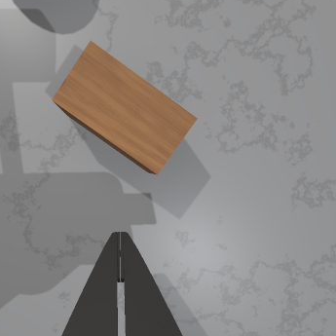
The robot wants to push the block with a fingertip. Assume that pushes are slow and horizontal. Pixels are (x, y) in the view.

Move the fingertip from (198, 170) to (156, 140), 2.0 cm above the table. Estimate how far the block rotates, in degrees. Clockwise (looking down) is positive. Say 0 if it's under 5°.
0
